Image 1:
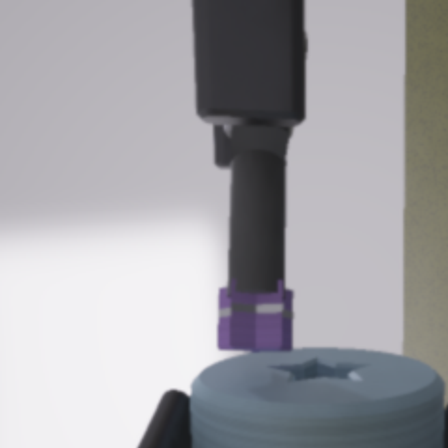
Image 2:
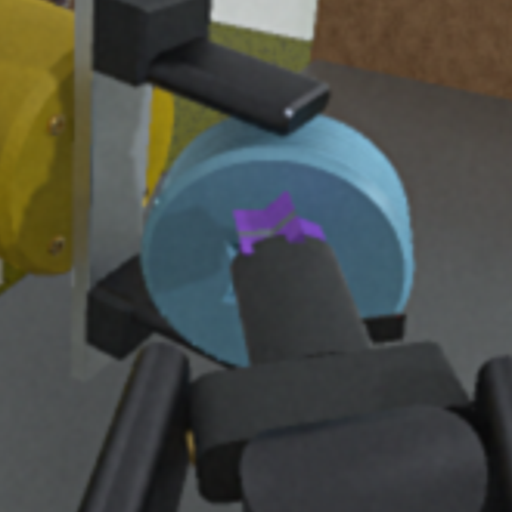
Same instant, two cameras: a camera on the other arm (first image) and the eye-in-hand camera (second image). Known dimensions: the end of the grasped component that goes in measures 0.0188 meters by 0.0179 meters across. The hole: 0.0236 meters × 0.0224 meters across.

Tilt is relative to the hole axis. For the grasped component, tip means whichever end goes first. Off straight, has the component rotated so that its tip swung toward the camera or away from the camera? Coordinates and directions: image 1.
Toward the camera

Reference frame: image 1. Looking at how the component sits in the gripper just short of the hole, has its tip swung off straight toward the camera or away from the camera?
Its tip has swung 15° toward the camera.

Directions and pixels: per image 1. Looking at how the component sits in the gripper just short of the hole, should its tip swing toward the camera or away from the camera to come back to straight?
Its tip should swing 15° away from the camera.

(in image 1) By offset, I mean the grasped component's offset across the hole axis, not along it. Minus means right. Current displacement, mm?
15.9 mm
